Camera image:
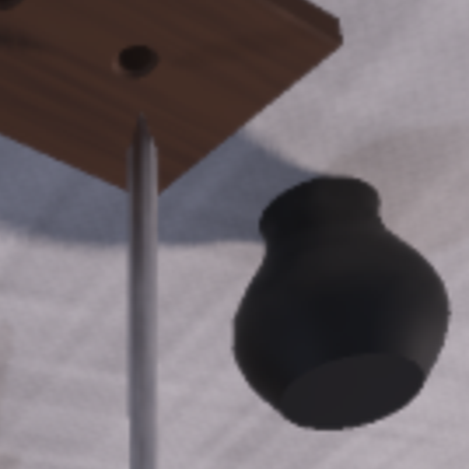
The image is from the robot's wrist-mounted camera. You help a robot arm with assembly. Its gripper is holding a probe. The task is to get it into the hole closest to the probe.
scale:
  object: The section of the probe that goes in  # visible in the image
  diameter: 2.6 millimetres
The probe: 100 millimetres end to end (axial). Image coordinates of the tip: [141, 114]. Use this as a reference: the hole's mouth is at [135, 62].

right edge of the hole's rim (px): [153, 58]
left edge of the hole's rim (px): [117, 65]
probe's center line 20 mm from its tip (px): [143, 314]
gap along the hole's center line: 4.4 mm
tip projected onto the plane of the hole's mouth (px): [135, 73]
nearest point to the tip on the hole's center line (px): [142, 103]

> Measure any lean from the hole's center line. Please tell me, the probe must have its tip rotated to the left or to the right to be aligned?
To the left.

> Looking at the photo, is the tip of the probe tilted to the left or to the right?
To the right.

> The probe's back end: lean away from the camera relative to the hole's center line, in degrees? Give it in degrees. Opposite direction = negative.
1

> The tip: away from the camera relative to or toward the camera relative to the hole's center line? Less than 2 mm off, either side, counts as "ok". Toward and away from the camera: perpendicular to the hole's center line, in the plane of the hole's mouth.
ok

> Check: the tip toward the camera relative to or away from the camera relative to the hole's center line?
away
